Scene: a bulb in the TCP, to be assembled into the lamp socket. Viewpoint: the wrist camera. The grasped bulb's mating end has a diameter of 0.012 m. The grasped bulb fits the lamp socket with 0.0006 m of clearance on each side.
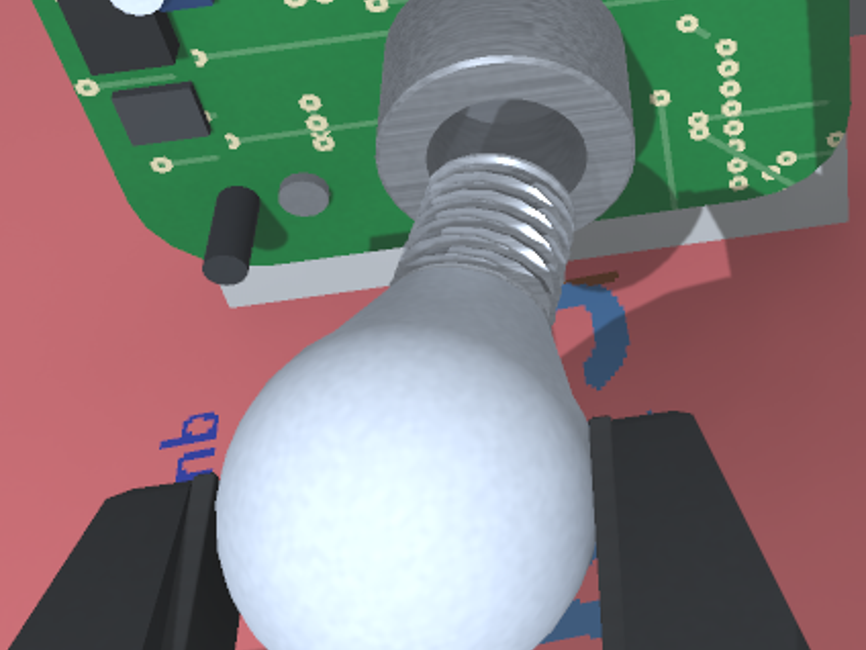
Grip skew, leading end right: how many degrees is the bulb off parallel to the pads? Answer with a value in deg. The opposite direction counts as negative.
12

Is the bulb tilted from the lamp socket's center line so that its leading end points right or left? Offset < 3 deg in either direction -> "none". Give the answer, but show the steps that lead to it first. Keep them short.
Leading end at (502, 206)
30 mm back along its center line: (397, 554)
If it were straight, that would be at (504, 553)
The difference has a component of 107.6 px left
At about 16.87 px/mm, that's 107.6 / 16.87 = 6.4 mm
Its tail end leans asin(6.4 / 30) = 12° that way, so its leading end points right
So: right

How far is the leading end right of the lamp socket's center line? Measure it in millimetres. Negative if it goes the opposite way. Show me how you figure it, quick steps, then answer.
Leading end at (502, 206), lamp socket at (507, 159)
Gap along the axis ≈ 8.5 mm
Pushed straight in, it lands at (501, 132)
Its miss has a component of 5.3 px left
Scale that way ≈ 12.41 px/mm
Offset = 5.3 / 12.41 = 0.4 mm
So: -0.4

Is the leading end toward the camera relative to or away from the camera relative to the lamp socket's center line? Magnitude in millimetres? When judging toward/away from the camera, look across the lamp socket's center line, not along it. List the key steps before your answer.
Leading end at (502, 206), lamp socket at (507, 159)
Gap along the axis ≈ 8.5 mm
Pushed straight in, it lands at (501, 132)
Its miss has a component of 27.3 px toward the camera
Scale that way ≈ 9.16 px/mm
Offset = 27.3 / 9.16 = 3.0 mm
So: 3.0 mm toward

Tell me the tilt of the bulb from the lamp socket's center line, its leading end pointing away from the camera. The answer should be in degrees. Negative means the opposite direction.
-1
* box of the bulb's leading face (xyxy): [427, 150, 576, 258]
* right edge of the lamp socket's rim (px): (587, 158)
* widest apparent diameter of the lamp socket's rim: 161 px
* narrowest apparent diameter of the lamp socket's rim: 117 px
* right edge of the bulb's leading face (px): (576, 216)
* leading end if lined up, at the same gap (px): (508, 233)
